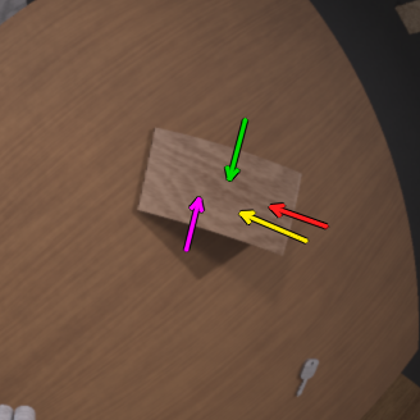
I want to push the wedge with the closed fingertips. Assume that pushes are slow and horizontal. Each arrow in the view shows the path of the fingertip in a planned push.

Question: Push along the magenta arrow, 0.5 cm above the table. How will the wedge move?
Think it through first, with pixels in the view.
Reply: The push goes from (186, 249) to (199, 199).
In the view, it goes mostly up.
The center of mass is at (234, 195). Projected to the push's height, it's at (228, 194).
The push's line passes left of the center of mass.
Pushing up, left of the center of mass, turns it clockwise.
Answer: It slides, and turns clockwise by about 25° (seen from above).
